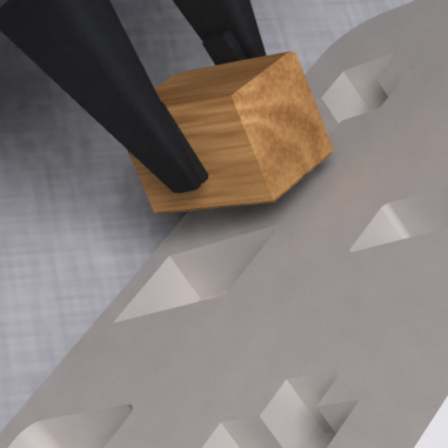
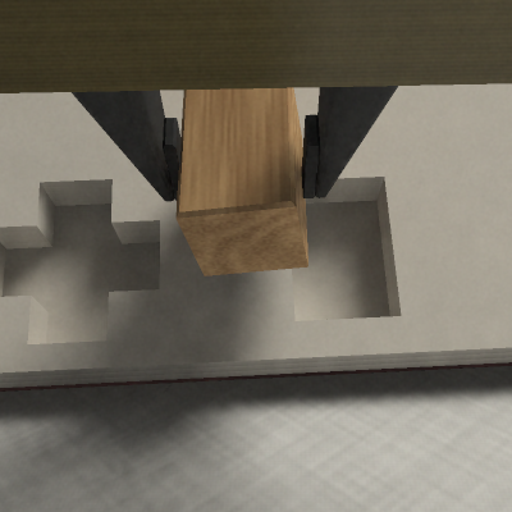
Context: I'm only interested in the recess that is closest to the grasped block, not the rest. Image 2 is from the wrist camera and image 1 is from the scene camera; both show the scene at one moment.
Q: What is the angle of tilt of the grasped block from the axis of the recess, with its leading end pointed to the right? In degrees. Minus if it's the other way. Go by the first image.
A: -11.8
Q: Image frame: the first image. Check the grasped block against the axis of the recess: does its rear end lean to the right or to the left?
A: right
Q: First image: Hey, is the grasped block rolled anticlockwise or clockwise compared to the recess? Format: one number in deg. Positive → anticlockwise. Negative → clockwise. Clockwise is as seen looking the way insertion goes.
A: -1.4
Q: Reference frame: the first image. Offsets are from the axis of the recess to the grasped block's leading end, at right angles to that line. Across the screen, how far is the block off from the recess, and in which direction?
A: 17.7 mm to the right
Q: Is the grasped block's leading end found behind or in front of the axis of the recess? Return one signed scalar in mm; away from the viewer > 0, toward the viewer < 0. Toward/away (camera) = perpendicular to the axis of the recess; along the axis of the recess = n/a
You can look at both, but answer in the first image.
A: 7.1
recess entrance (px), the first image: (195, 274)
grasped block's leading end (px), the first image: (243, 185)
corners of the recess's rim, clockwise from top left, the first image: (169, 255), (281, 223), (225, 294), (112, 323)
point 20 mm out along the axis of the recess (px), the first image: (137, 193)
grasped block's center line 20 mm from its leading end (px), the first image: (206, 93)
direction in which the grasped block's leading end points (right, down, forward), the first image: [0.40, 0.86, 0.33]
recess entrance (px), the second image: (341, 245)
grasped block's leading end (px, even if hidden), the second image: (256, 207)
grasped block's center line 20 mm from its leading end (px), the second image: (237, 144)
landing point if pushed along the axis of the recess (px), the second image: (256, 222)
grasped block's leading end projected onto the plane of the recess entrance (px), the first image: (263, 212)
